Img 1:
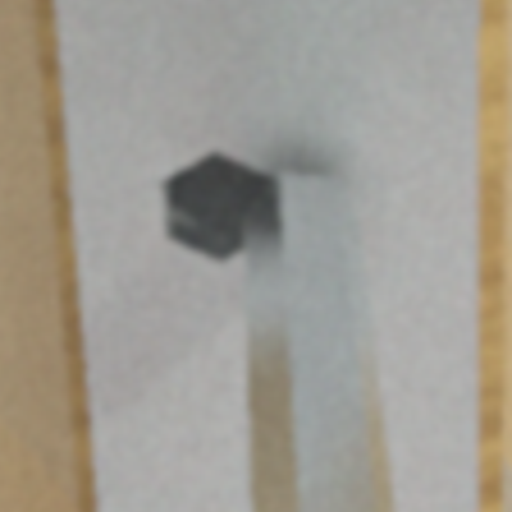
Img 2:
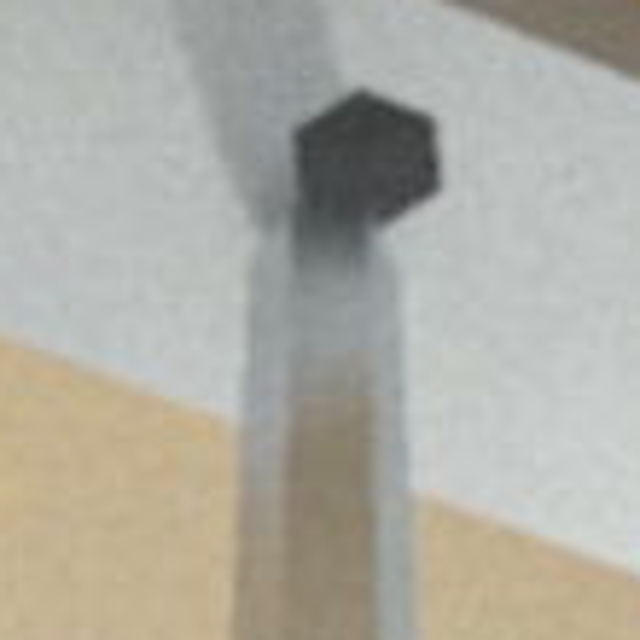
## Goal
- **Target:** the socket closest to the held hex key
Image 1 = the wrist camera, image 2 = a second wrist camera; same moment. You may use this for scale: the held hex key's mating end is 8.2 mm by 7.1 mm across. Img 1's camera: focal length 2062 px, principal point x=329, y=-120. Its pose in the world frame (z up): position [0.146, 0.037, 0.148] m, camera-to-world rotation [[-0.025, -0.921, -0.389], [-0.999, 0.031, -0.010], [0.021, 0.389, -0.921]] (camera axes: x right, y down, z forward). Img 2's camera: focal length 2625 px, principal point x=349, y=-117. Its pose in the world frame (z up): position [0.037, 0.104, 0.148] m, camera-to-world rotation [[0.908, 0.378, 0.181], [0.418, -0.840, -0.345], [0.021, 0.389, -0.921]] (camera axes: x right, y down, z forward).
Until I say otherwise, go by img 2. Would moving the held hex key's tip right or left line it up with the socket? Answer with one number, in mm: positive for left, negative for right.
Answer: -2.6

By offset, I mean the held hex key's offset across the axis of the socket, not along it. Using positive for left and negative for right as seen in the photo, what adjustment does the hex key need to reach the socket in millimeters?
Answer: -2.6 mm

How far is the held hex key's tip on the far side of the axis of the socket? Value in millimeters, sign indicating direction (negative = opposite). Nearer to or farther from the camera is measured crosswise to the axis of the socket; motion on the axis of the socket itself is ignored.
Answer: 5.2

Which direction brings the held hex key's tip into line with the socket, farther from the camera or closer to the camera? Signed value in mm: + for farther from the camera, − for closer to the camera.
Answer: -5.2

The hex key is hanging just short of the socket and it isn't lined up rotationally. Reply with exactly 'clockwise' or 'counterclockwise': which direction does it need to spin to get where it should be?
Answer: clockwise

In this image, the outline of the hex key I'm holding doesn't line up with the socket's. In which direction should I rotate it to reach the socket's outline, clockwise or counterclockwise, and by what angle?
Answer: Clockwise, 20°.

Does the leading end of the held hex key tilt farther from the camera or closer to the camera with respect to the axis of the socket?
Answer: Closer

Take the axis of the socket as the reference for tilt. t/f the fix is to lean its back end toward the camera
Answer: true

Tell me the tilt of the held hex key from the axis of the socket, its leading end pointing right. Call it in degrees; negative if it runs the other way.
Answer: 1

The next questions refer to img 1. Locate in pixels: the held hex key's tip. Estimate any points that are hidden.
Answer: x=301, y=216

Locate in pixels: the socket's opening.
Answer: x=218, y=207

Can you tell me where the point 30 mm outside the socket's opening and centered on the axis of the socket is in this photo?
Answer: x=203, y=494

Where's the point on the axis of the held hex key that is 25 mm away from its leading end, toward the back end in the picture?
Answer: x=319, y=449

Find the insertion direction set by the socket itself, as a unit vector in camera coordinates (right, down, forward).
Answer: [-0.02, -0.39, 0.92]

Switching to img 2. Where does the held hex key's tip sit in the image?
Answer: x=324, y=261

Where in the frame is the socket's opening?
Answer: x=368, y=161

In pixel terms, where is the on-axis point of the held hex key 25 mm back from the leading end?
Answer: x=324, y=564

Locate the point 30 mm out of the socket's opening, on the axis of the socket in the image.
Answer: x=387, y=499

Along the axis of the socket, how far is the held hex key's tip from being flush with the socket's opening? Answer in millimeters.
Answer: 1.6 mm

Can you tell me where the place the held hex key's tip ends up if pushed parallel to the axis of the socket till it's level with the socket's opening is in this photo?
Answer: x=323, y=246

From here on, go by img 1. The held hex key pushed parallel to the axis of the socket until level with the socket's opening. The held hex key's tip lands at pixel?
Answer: x=301, y=204
